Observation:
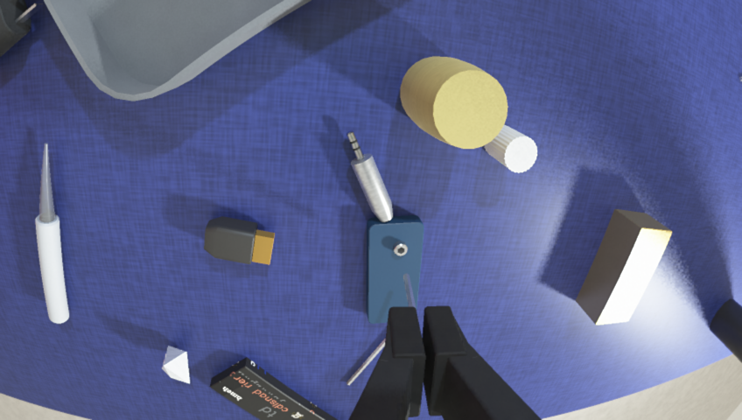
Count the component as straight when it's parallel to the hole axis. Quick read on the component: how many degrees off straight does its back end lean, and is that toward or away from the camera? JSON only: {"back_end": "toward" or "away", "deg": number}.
{"back_end": "toward", "deg": 11}
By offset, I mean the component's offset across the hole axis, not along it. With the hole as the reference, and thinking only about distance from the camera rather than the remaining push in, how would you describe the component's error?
Further from the camera than the target
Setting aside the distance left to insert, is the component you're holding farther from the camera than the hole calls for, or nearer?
Farther
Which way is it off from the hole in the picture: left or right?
Left
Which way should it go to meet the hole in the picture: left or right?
Right
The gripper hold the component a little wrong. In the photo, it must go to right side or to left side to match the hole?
Right side
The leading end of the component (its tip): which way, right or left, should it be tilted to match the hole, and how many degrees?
Left, 4°
